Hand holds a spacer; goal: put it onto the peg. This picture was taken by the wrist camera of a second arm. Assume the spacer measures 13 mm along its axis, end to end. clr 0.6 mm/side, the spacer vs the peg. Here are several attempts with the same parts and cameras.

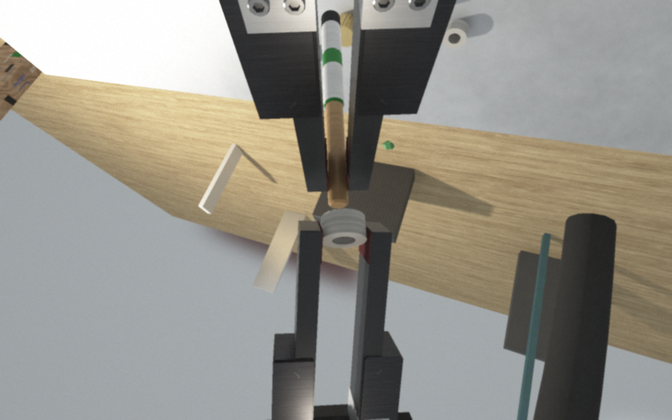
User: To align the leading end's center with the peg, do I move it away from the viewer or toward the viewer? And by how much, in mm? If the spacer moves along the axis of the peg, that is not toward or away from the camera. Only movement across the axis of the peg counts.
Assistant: 0.3 mm toward
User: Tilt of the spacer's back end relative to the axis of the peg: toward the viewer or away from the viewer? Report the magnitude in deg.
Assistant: 2° toward
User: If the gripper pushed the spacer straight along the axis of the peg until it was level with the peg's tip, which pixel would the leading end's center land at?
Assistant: [342, 205]
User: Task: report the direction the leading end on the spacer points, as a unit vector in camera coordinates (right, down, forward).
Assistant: [-0.03, -0.90, 0.43]
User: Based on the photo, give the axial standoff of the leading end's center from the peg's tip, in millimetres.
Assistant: 6.8

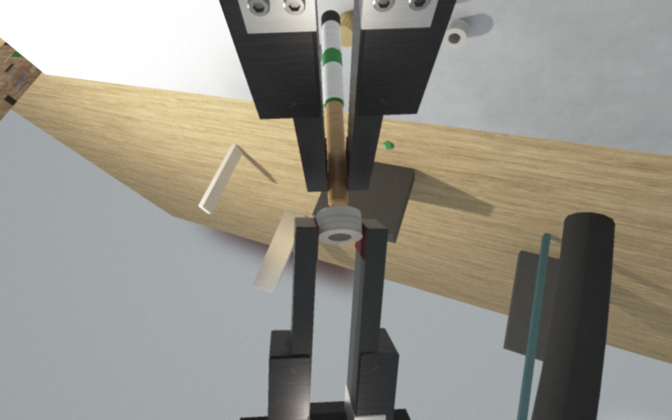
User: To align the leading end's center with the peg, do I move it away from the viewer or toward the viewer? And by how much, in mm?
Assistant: 0.0 mm
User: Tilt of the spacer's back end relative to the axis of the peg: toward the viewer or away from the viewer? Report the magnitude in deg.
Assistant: 0°
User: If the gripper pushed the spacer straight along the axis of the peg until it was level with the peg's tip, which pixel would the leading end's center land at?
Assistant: [338, 205]
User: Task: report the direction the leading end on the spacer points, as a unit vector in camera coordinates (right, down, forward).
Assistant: [-0.03, -0.92, 0.40]
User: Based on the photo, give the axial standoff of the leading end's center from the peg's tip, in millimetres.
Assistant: 5.0

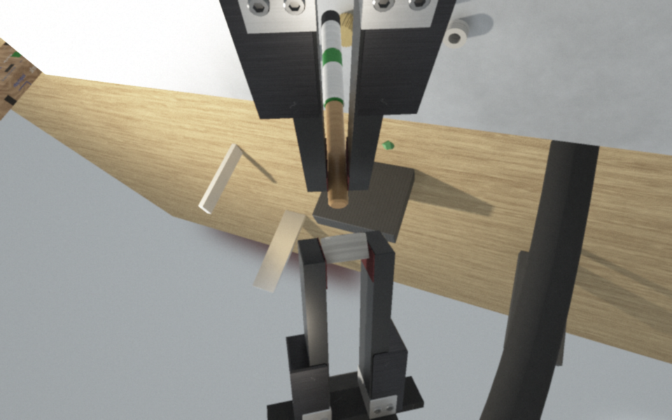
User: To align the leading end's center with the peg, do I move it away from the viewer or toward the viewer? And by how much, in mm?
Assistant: 0.1 mm toward
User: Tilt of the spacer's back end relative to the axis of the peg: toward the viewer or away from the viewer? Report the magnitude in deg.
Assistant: 15° away
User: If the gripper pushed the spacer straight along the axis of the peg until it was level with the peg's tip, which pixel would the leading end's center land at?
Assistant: [341, 205]
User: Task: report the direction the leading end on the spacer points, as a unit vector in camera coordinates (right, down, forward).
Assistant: [-0.13, -0.98, 0.15]
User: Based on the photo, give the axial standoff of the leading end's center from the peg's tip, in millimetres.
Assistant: 16.8

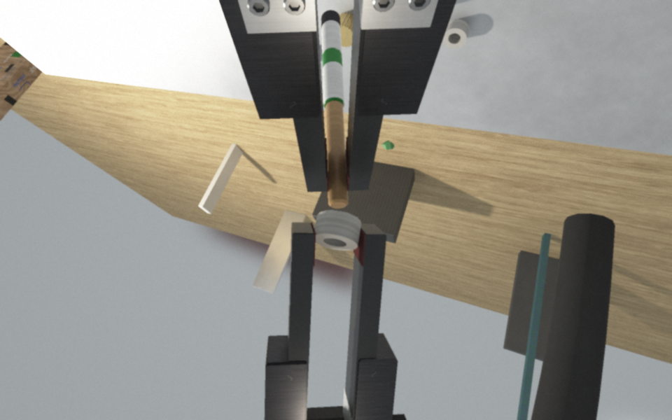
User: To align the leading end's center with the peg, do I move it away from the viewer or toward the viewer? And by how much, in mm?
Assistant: 0.2 mm away
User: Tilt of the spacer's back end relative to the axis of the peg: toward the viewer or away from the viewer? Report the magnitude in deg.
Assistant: 1° toward
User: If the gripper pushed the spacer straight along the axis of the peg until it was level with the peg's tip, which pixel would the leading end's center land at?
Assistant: [338, 205]
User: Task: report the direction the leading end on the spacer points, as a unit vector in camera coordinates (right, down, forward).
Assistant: [0.18, -0.90, 0.40]
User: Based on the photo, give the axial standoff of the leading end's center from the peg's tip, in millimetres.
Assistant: 8.0

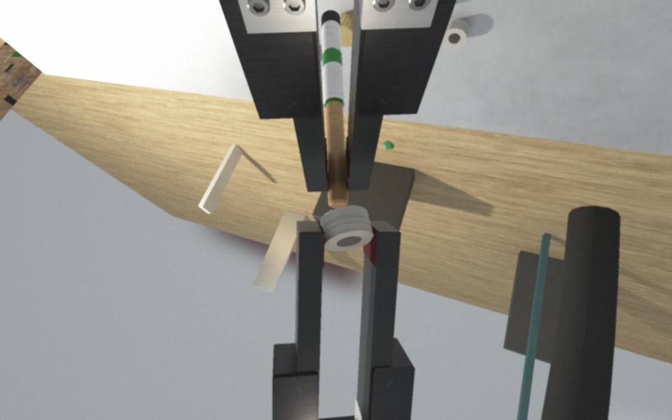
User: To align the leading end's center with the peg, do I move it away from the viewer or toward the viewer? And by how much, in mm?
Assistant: 13.5 mm away
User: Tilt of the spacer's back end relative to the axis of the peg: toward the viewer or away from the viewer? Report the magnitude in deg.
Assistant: 3° toward
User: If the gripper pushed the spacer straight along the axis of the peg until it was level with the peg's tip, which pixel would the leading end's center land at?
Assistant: [342, 193]
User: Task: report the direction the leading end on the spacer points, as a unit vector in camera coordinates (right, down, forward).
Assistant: [-0.19, -0.87, 0.45]
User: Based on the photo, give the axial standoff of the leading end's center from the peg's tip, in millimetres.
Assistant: 12.3

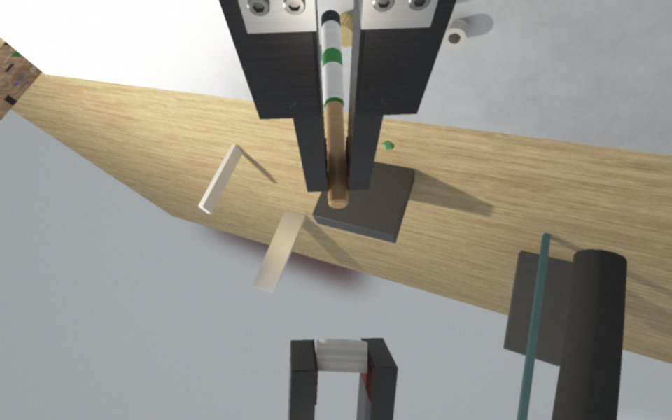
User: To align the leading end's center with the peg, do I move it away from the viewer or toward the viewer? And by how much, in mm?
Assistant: 2.9 mm toward
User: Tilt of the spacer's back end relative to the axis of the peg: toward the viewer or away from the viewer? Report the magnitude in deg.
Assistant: 1° toward
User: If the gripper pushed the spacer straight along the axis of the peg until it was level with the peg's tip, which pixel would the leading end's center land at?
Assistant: [336, 207]
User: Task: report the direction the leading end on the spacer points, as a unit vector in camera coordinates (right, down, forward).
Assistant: [0.04, -0.91, 0.41]
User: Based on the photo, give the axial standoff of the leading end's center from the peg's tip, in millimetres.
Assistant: 65.8

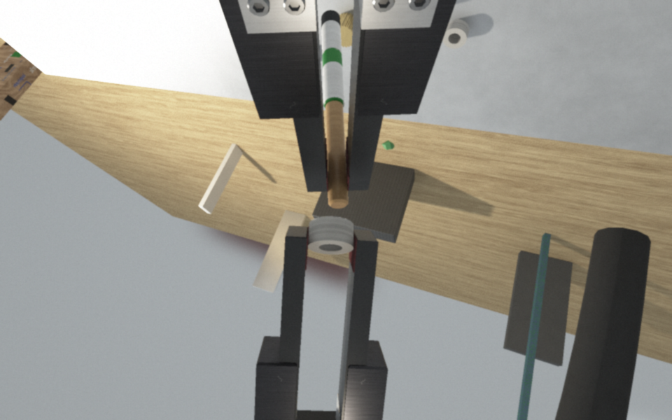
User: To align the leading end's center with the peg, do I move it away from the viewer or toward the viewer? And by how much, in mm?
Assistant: 2.0 mm toward
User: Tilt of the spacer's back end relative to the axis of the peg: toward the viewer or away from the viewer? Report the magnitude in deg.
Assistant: 1° toward
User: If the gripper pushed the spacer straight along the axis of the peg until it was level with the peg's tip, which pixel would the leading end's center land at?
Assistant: [330, 207]
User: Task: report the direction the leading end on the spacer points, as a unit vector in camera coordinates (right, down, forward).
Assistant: [0.03, -0.91, 0.41]
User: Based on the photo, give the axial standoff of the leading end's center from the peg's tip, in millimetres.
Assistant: 9.7

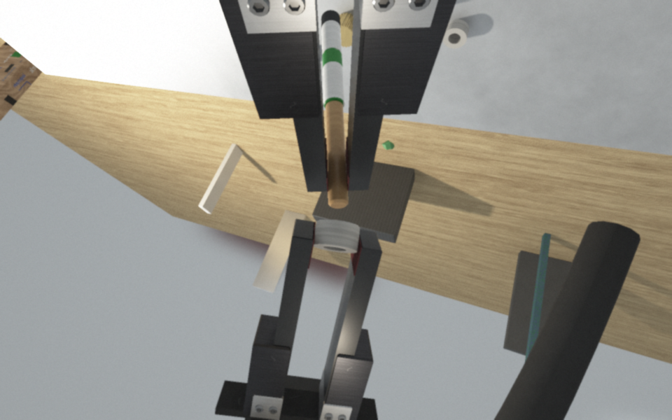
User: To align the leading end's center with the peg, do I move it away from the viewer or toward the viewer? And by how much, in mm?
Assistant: 3.2 mm toward
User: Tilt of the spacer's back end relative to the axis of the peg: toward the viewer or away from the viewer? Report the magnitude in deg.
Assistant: 9° away
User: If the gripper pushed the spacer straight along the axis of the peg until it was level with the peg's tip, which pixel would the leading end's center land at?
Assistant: [337, 207]
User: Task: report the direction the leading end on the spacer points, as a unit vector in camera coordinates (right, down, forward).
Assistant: [0.14, -0.96, 0.25]
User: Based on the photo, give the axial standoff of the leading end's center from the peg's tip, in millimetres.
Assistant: 9.6
